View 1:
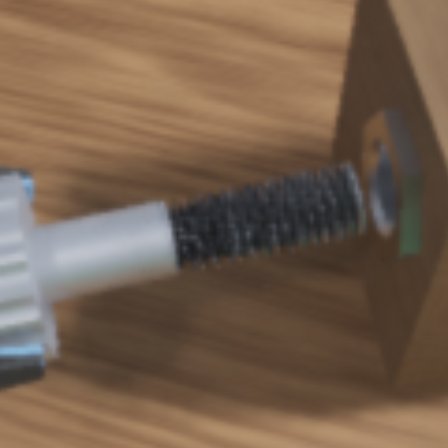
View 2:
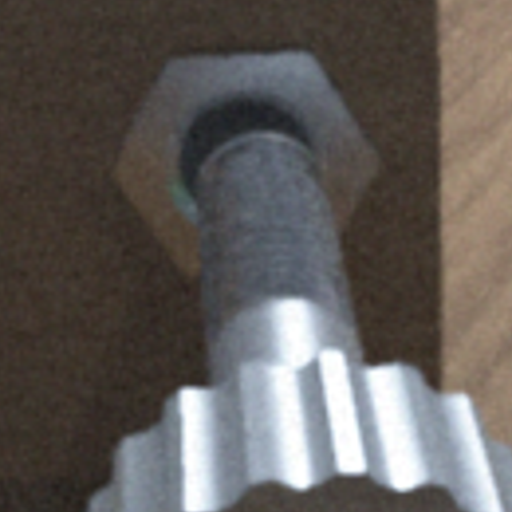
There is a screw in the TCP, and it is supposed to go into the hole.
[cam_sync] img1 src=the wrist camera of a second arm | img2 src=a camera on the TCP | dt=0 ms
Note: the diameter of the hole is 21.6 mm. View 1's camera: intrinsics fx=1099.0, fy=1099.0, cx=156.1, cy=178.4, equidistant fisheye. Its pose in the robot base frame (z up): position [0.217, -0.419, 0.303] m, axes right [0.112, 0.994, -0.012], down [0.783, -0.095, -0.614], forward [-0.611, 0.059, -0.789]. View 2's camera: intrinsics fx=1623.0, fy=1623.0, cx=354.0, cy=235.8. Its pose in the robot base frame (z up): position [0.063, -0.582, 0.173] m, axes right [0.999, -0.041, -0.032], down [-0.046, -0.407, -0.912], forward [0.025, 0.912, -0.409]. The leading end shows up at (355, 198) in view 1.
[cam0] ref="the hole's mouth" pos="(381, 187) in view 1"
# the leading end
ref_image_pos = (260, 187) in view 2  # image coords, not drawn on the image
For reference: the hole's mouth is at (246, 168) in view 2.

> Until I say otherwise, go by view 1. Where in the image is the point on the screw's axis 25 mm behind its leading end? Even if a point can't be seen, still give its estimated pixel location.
(261, 218)
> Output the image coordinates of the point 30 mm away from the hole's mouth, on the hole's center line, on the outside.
(268, 199)
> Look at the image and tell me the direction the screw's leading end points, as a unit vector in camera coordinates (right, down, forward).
[0.98, -0.20, 0.03]
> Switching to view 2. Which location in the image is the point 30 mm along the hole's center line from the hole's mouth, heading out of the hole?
(242, 247)
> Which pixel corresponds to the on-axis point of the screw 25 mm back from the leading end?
(272, 269)
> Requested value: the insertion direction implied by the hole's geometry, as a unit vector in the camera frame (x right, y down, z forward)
[-0.04, -0.41, 0.91]
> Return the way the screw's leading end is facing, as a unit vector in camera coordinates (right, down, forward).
[-0.11, -0.48, 0.87]
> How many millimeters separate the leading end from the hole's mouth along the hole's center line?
7.5 mm
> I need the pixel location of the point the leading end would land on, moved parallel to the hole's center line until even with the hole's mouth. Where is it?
(261, 169)
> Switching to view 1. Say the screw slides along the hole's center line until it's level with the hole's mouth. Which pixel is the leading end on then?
(383, 195)
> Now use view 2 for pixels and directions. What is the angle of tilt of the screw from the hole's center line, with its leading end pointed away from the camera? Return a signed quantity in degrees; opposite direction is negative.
-5
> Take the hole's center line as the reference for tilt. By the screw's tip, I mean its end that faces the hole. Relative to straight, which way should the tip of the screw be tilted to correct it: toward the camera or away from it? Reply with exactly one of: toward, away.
away
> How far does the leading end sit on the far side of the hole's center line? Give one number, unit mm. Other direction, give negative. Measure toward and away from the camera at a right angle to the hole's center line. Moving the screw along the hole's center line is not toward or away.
0.1
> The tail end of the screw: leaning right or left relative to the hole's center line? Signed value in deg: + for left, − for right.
-4
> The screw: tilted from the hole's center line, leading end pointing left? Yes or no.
yes
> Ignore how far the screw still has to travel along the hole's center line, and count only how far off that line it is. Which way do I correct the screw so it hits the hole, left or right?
left
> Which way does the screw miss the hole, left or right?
right
